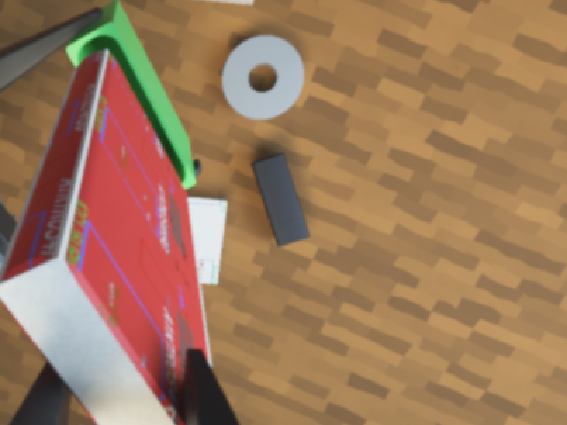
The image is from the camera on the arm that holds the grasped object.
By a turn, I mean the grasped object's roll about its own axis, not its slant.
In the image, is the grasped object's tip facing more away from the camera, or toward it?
away
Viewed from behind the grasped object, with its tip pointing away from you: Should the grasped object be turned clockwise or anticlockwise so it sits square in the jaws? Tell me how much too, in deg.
30° clockwise
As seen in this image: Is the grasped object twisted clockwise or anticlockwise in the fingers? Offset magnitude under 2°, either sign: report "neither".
anticlockwise
